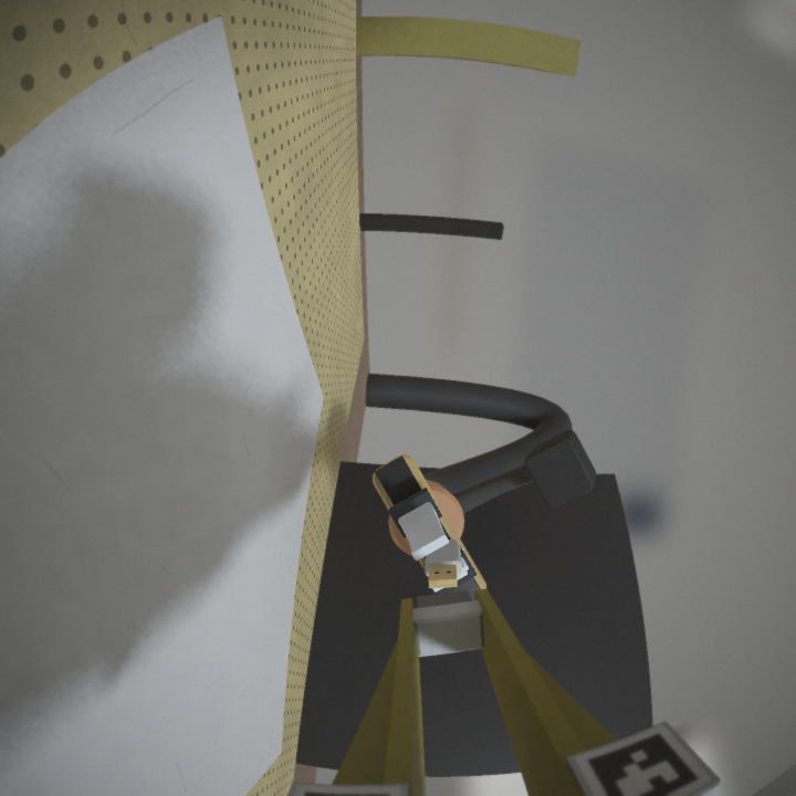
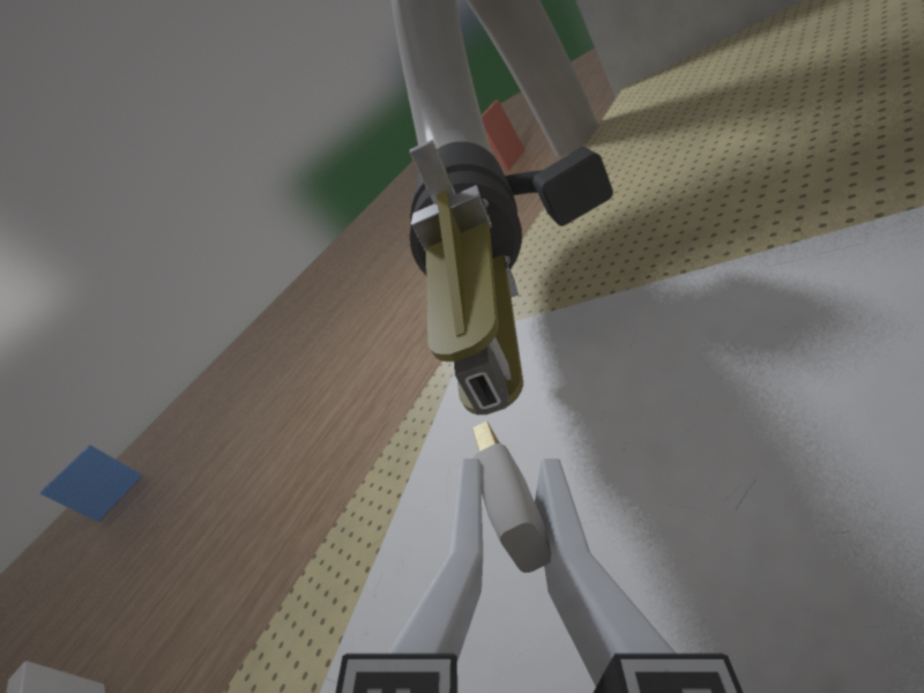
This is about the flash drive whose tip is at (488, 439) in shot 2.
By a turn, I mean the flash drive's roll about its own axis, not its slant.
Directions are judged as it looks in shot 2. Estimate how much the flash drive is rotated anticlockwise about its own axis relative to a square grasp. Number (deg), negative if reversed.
26.4
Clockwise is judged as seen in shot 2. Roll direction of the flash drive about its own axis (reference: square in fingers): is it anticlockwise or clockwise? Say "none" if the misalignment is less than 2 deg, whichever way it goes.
Anticlockwise
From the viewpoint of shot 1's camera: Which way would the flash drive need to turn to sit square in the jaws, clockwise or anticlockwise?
Anticlockwise
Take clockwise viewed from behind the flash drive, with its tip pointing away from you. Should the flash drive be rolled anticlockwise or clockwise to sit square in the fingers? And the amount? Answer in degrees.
Clockwise, 26.4 deg
